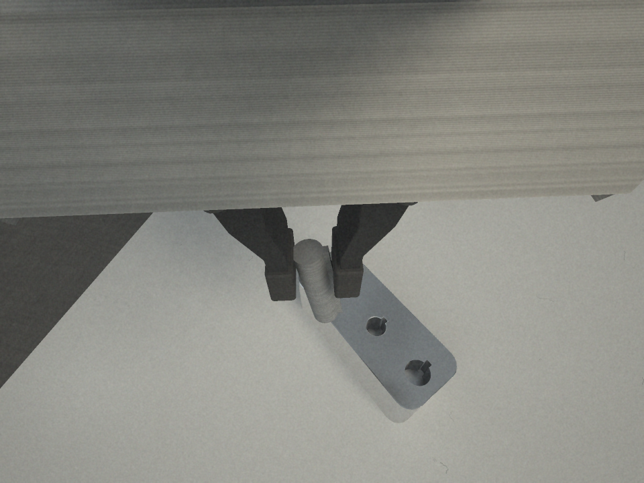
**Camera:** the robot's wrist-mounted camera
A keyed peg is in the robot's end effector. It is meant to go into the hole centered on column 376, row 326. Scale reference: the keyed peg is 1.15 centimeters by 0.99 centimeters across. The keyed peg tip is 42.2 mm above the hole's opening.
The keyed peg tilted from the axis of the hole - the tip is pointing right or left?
Right

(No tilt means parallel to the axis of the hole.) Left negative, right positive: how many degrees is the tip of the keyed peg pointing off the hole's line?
8°

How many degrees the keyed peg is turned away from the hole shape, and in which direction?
34° clockwise

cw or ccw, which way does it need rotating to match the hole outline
ccw

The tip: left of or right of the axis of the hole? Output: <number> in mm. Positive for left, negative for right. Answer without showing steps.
23.2

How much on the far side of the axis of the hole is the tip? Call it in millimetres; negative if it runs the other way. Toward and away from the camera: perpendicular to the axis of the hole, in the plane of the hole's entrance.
-17.0

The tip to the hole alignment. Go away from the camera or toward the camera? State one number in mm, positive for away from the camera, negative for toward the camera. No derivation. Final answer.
17.0
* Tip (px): (325, 311)
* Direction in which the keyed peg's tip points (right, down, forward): [0.15, 0.61, 0.77]
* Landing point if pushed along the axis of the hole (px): (325, 348)
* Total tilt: 9°
